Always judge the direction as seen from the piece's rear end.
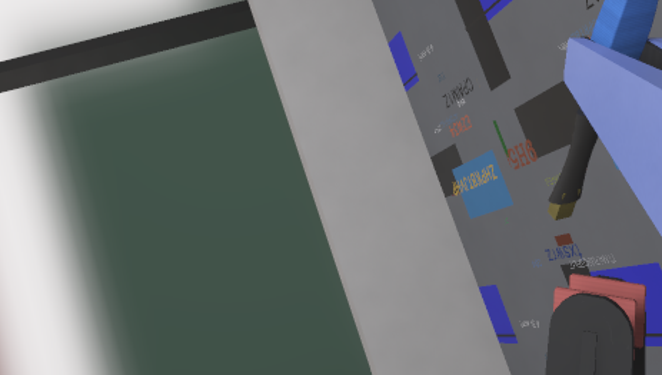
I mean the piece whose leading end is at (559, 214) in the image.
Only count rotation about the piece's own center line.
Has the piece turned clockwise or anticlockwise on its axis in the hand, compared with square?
anticlockwise
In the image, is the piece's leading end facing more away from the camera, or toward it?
away
